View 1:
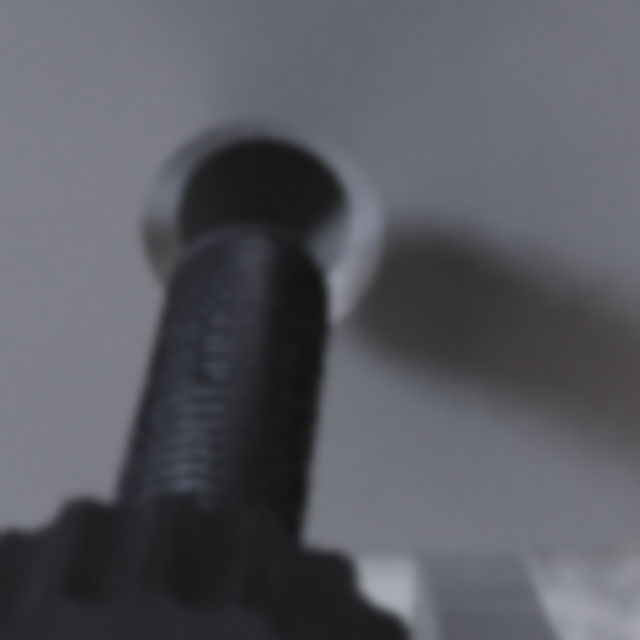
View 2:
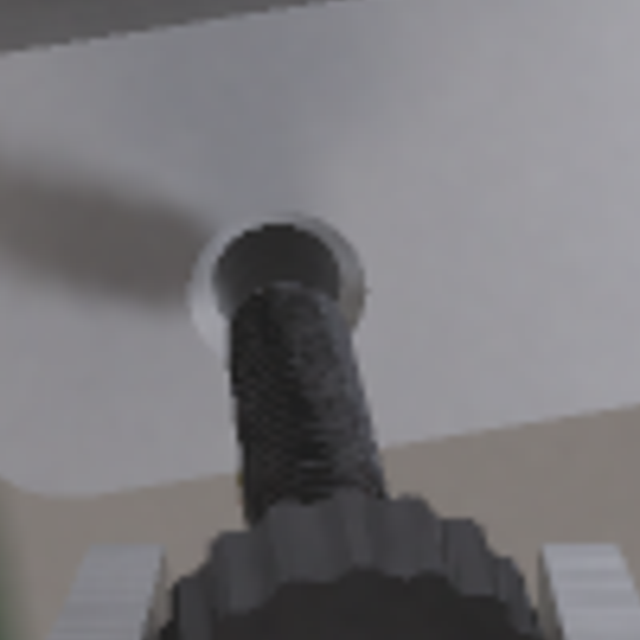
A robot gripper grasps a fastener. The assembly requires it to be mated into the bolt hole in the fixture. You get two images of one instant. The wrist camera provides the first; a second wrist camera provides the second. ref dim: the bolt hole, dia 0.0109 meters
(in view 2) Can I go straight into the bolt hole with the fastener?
Yes. It's lined up and straight, so guide it straight in.
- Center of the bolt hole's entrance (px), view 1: [261, 233]
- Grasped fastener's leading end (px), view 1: [250, 298]
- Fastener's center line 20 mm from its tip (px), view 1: [217, 466]
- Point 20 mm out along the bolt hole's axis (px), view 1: [232, 386]
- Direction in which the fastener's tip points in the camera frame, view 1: [0.11, -0.54, 0.83]
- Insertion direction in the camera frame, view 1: [0.11, -0.54, 0.83]
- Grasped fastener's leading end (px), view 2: [286, 336]
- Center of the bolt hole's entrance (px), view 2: [278, 294]
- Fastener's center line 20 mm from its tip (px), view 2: [310, 464]
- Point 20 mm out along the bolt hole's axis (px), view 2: [300, 411]
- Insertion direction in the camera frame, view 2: [-0.11, -0.57, 0.82]
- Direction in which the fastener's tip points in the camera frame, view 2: [-0.11, -0.57, 0.82]
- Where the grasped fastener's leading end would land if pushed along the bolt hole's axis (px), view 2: [278, 290]
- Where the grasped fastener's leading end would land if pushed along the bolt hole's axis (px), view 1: [261, 238]
